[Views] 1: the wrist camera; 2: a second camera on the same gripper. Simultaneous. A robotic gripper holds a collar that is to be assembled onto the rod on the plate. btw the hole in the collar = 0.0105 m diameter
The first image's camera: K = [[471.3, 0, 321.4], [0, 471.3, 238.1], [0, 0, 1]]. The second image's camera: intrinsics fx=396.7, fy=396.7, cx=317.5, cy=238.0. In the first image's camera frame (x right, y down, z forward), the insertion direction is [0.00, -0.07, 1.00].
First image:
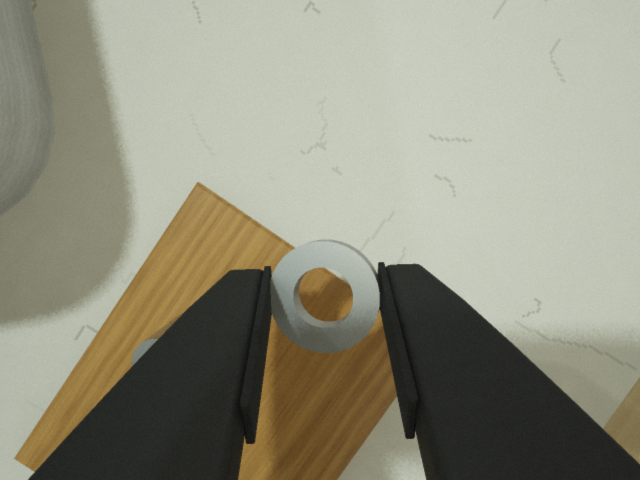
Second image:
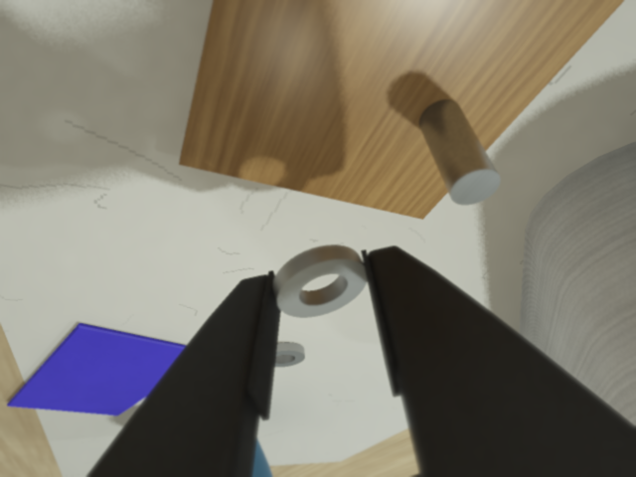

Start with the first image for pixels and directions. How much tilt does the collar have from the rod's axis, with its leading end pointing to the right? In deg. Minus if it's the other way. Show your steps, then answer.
Leading end at (327, 293)
10 mm back along its center line: (315, 305)
If it were straight, that would be at (327, 304)
The difference has a component of 12.4 px to the left
At about 6.31 px/mm, that's 12.4 / 6.31 = 2.0 mm
Its back end leans asin(2.0 / 10) = 12° that way, so its leading end points to the right
=> 12
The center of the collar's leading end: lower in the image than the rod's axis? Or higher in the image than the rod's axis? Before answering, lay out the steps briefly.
Leading end at (327, 293), rod at (155, 362)
Gap along the axis ≈ 2.9 mm
Pushed straight on, it lands at (327, 290)
Its miss has a component of 72.2 px toward the top of the picture
Scale that way ≈ 5.28 px/mm
Offset = 72.2 / 5.28 = 13.7 mm
=> higher
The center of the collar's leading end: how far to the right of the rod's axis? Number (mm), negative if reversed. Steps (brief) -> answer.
Leading end at (327, 293), rod at (155, 362)
Gap along the axis ≈ 2.9 mm
Pushed straight on, it lands at (327, 290)
Its miss has a component of 172.4 px to the right
Scale that way ≈ 5.36 px/mm
Offset = 172.4 / 5.36 = 32.2 mm
=> 32.2
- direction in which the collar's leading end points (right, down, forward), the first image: [0.20, -0.08, 0.98]
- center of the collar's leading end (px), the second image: (317, 275)
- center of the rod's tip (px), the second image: (475, 188)
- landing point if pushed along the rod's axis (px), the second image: (316, 263)
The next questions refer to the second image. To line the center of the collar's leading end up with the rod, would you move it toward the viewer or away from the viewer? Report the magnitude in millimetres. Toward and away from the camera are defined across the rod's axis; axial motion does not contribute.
9.7 mm toward
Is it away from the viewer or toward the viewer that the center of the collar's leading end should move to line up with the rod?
toward
